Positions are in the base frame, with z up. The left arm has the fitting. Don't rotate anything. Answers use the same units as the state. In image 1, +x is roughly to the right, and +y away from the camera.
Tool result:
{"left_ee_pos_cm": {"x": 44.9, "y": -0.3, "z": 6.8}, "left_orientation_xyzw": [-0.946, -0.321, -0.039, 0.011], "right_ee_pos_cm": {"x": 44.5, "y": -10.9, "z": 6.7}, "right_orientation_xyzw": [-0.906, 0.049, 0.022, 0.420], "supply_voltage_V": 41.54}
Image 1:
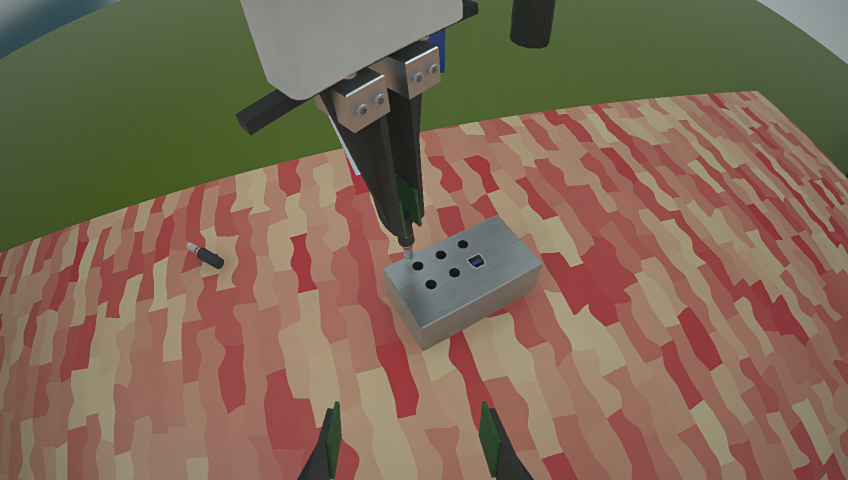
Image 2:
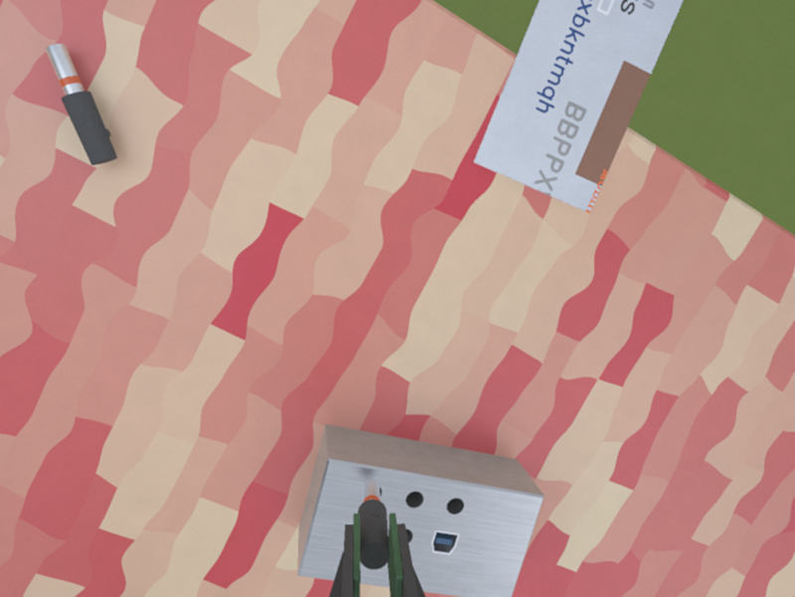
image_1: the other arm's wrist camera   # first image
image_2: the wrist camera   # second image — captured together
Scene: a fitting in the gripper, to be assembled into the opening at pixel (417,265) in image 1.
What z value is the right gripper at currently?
6.7 cm
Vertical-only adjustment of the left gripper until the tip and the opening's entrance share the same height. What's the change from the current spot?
{"x": 0.0, "y": 0.0, "z": -0.6}
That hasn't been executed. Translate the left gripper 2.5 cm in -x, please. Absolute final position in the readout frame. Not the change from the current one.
{"x": 42.4, "y": -0.3, "z": 6.8}
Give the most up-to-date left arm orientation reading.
[-0.946, -0.321, -0.039, 0.011]
